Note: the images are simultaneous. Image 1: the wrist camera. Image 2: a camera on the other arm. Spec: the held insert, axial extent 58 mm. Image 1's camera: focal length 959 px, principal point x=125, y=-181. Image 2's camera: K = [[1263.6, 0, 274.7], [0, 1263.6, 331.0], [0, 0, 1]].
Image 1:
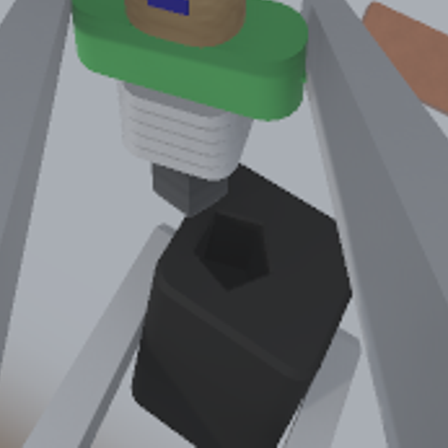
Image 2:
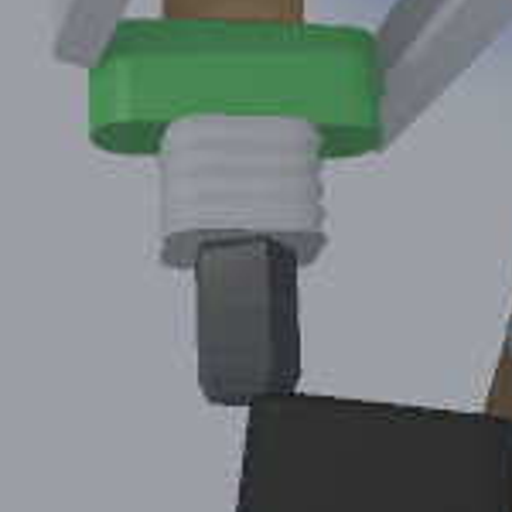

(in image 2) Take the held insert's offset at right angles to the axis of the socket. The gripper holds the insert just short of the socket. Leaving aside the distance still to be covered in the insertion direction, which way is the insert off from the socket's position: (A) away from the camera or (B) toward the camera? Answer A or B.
A

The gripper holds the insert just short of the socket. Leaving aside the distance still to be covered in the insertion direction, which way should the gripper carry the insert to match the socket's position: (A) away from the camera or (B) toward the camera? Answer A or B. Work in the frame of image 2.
B

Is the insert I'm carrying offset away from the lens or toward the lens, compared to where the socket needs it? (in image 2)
It's offset away from the lens.

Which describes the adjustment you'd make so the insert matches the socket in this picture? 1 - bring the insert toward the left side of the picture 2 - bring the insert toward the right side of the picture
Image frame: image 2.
2

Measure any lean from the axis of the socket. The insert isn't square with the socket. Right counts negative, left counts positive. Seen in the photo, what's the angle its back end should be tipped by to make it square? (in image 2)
-9°

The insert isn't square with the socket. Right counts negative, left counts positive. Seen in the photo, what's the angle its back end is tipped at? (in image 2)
9°
